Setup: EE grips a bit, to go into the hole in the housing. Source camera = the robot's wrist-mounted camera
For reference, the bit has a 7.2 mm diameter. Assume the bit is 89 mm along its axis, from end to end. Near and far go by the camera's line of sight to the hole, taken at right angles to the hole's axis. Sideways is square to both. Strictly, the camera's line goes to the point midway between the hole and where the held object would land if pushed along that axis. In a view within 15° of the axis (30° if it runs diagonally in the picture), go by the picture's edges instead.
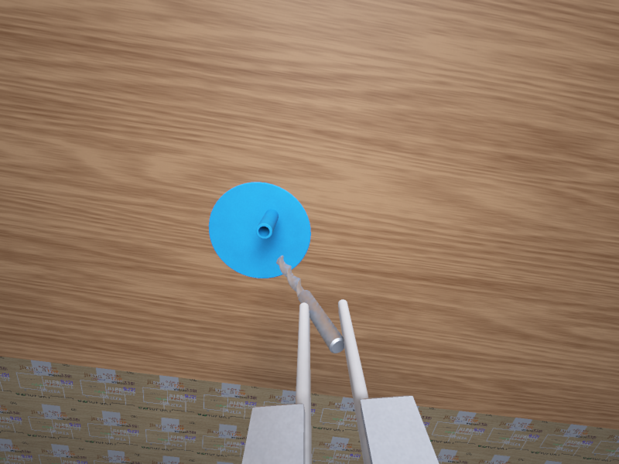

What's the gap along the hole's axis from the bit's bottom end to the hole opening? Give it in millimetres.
14 mm
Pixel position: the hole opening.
(264, 231)
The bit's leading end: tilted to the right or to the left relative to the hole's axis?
Left
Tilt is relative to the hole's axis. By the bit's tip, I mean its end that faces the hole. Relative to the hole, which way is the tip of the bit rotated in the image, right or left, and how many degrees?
Left, 19 degrees
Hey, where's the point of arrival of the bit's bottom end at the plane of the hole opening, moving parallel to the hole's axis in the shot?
(282, 251)
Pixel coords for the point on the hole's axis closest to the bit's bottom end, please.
(260, 238)
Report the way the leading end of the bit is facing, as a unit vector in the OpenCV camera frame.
[-0.35, -0.29, 0.89]
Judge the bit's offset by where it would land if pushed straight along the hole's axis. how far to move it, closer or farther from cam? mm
closer, 10 mm
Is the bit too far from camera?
Yes
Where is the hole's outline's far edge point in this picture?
(262, 236)
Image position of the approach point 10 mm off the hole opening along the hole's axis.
(261, 236)
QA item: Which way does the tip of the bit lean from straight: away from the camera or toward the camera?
The tip leans 9° away from the camera.
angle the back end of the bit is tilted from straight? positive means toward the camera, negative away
+9°
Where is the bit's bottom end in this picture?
(279, 259)
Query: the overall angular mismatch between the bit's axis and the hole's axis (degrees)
21 degrees
